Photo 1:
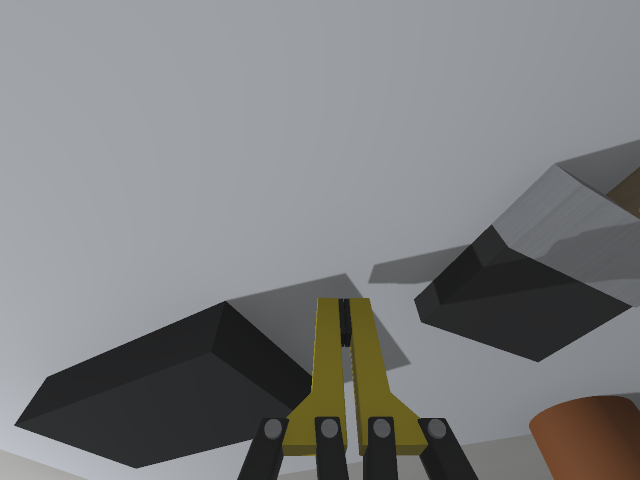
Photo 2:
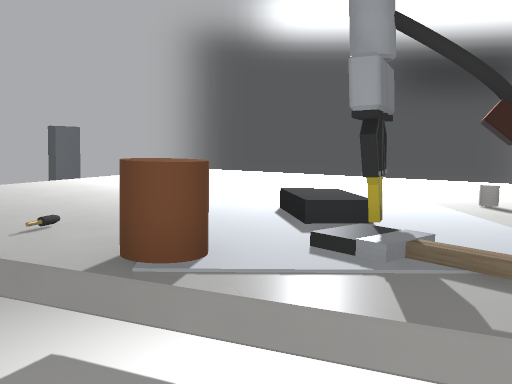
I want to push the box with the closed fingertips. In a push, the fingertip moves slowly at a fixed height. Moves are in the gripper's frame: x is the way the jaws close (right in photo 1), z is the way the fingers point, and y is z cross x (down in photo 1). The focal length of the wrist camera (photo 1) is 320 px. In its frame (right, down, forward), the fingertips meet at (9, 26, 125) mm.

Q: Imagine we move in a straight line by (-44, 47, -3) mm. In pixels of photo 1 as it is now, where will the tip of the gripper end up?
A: (244, 369)

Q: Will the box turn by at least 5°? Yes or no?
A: No
